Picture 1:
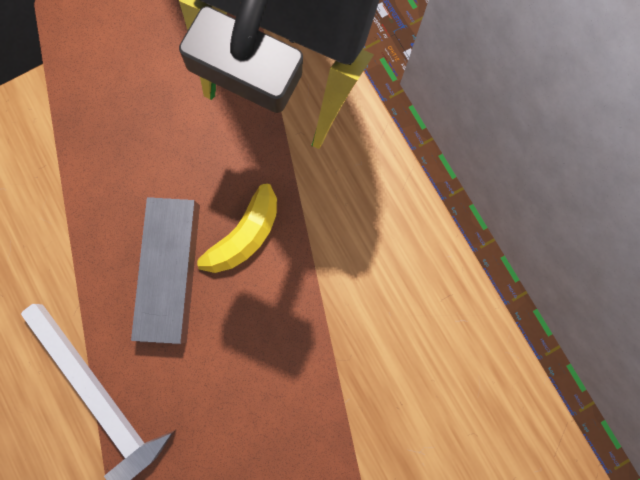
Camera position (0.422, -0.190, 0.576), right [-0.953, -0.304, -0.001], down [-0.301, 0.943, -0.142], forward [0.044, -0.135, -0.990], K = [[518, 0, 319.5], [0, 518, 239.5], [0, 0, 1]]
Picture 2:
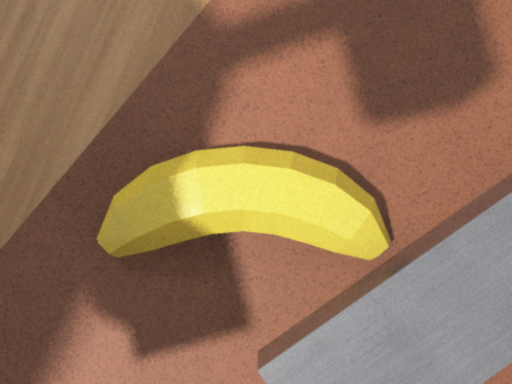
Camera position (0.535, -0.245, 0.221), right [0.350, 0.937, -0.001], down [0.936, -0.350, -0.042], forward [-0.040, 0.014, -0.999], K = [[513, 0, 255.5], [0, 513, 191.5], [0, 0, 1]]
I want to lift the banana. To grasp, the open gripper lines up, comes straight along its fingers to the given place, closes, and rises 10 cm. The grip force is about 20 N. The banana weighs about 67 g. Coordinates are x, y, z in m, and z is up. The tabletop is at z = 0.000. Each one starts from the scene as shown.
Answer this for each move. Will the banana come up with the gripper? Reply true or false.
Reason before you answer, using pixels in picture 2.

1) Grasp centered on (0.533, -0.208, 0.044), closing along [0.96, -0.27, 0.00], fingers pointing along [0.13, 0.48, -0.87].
Open fingertips: (342, 33) and (368, 311)
Their height above the table: 0.044 m
Way in: clear.
Between the pads: nothing. They close 0.022 m short of it.
Answer: false

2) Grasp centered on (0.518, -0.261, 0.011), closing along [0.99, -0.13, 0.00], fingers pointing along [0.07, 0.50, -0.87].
Open fingertips: (179, 75) and (231, 305)
Their height above the table: 0.011 m
Way in: clear.
The fingers overlap it by 0.022 m from their tips.
Width at the pads: 0.033 m
Once gripped, the pads press on it about 5° from head-on.
Weight: about 67 g
Center of mass: (243, 202)
The pads can hold that.
Answer: true
